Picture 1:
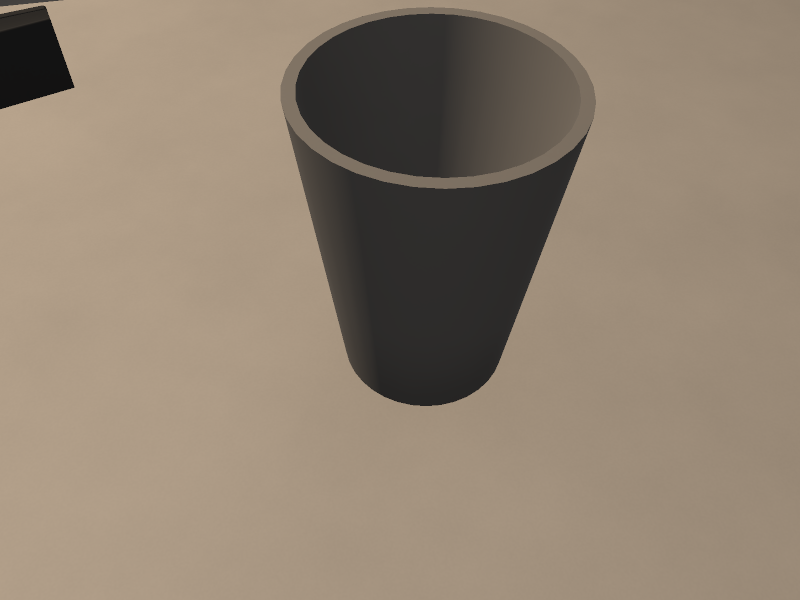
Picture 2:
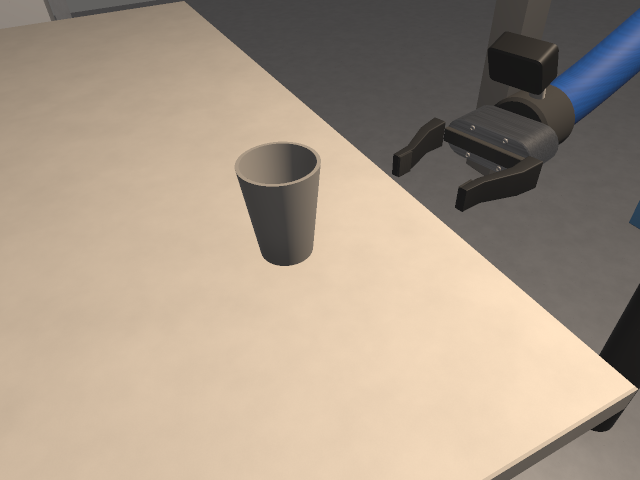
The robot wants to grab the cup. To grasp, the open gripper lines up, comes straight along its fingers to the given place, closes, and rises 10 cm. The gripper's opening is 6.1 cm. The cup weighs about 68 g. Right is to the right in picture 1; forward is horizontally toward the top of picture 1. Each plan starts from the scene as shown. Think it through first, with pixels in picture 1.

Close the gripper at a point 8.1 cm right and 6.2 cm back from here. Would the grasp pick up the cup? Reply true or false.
Open fingertips: (254, 57) and (347, 195)
Their height above the table: 9.3 cm
Way in: clear.
The fingers overlap it by 0.4 cm from their tips.
They meet a corner or a slope.
That's too steep for friction to hold.
Answer: false

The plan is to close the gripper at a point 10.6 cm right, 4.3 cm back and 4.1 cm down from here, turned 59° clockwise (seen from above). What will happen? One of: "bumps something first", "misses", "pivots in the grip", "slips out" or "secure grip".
Open fingertips: (338, 258) and (449, 144)
Their height above the table: 5.2 cm
Way in: a finger hits the cup at (316, 225).
Answer: bumps something first
